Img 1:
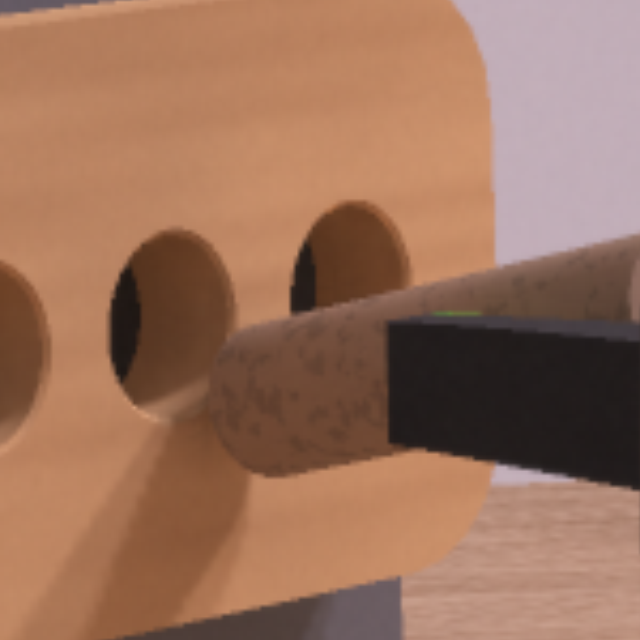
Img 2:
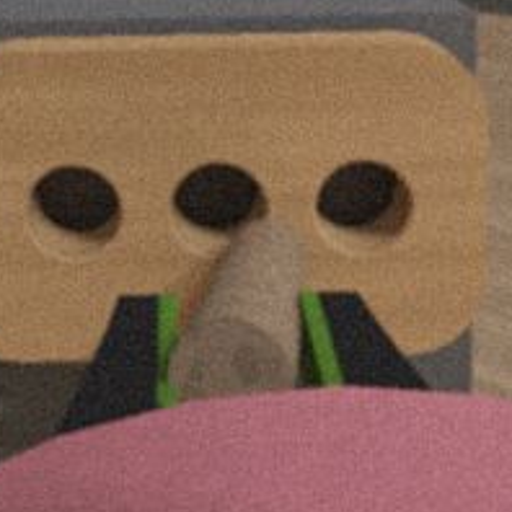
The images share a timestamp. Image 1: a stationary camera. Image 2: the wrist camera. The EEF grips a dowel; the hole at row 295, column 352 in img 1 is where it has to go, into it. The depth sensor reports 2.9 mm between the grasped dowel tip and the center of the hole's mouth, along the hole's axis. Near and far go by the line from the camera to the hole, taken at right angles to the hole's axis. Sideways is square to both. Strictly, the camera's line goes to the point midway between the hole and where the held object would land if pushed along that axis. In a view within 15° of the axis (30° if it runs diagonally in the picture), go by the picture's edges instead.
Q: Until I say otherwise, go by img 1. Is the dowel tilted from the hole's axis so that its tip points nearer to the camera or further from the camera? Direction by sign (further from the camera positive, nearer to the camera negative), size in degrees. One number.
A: 12

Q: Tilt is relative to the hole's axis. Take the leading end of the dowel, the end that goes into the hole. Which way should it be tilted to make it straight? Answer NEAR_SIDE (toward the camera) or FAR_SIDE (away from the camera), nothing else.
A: NEAR_SIDE

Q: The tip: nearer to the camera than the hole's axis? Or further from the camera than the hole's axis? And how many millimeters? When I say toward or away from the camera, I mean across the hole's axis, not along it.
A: 10.9 mm nearer
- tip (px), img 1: [269, 400]
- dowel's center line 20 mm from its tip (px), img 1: [479, 354]
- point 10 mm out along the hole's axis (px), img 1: [477, 301]
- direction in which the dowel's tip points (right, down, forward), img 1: [-0.50, 0.10, 0.86]
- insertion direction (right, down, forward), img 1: [-0.67, -0.08, 0.74]
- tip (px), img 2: [267, 262]
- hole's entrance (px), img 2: [363, 208]
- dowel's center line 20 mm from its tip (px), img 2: [252, 311]
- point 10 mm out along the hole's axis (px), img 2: [382, 244]
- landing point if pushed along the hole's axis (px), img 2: [265, 251]
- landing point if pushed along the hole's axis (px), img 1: [234, 398]

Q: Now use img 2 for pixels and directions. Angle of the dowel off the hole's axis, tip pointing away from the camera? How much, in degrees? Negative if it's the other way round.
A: 15

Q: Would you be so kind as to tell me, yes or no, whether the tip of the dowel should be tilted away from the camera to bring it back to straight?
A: No
